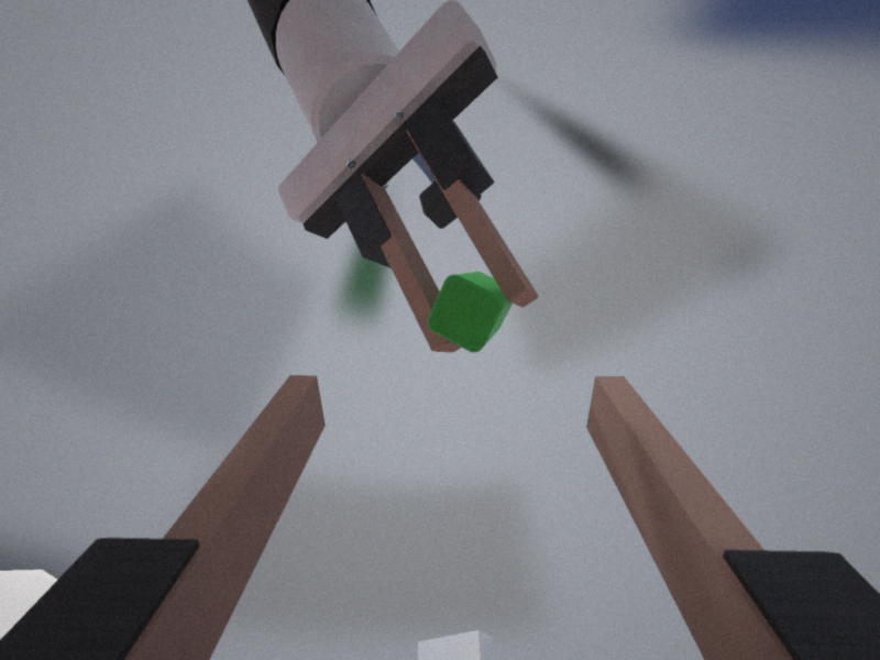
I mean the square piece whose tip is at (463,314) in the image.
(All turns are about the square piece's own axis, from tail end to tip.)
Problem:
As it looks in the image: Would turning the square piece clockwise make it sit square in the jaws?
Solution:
yes

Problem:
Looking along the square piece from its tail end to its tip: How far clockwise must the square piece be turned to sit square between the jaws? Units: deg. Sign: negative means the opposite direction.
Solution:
-29

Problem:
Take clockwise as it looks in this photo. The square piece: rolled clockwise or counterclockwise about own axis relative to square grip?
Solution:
counterclockwise

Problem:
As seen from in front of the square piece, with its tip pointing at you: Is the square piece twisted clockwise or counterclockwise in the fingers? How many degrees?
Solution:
29° counterclockwise
